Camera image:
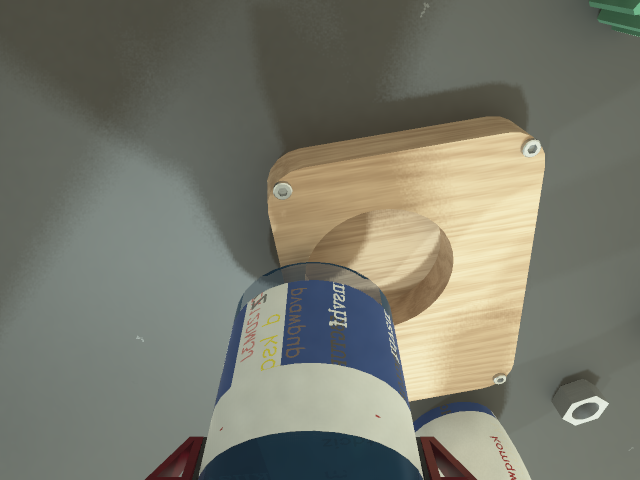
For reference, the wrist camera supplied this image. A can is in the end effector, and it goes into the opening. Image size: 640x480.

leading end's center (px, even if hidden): [313, 320]
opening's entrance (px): [379, 274]
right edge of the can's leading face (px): [384, 309]
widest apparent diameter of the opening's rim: 151 px
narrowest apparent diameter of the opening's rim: 116 px
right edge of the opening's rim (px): [453, 257]
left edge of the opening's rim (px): [306, 291]
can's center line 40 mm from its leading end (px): [312, 437]
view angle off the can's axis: 44°
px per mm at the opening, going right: 3.0
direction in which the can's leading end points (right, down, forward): [0.00, -0.55, 0.83]
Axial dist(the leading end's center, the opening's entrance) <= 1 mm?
no
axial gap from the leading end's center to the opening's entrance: 11.1 mm
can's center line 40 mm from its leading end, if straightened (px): [329, 436]
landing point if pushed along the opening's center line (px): [310, 297]
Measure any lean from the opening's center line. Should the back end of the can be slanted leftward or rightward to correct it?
It should be slanted rightward.
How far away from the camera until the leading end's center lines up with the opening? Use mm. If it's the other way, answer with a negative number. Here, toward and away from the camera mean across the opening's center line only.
-2.6
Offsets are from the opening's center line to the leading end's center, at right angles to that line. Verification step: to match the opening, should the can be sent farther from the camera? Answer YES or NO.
NO
